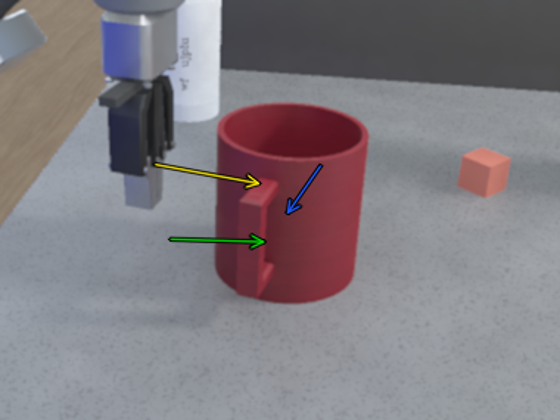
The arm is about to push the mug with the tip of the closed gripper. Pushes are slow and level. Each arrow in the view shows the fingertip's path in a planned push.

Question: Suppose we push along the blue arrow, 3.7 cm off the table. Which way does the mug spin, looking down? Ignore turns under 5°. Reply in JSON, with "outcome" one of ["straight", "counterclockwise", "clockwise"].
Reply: {"outcome": "straight"}
